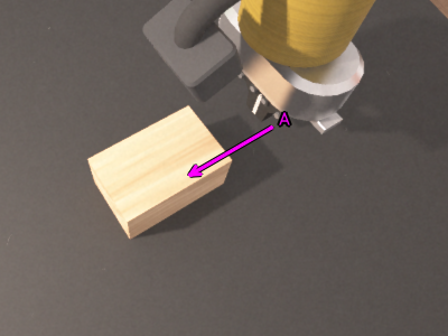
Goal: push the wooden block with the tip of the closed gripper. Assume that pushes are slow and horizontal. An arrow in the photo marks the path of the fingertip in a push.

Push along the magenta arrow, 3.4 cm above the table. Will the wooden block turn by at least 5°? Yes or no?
Yes
